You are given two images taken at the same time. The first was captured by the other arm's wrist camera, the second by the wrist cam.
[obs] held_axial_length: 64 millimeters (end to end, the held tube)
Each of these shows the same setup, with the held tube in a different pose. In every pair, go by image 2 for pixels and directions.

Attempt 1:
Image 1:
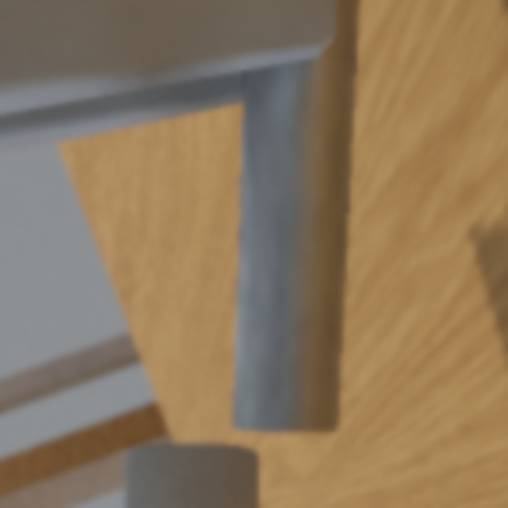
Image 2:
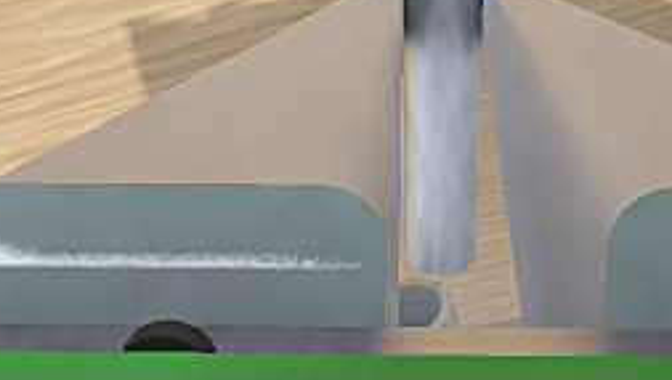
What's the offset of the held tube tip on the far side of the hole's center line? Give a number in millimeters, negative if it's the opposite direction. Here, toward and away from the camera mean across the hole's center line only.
+9.2

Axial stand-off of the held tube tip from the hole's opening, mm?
1.7 mm

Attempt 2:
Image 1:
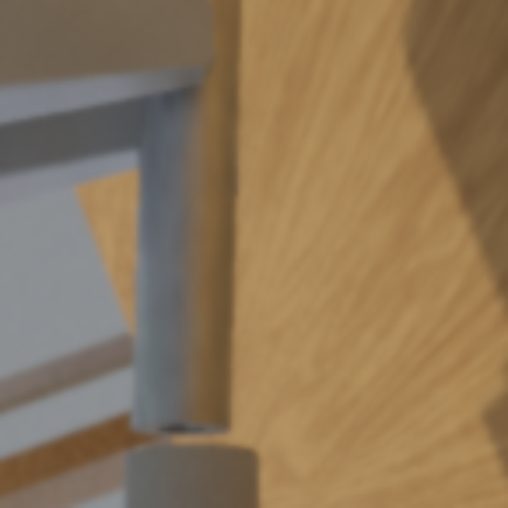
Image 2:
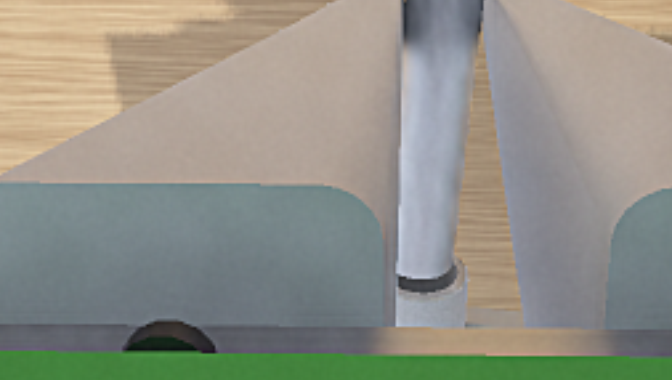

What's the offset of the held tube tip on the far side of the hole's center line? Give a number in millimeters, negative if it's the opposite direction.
-1.3

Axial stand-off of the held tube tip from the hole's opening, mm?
3.1 mm
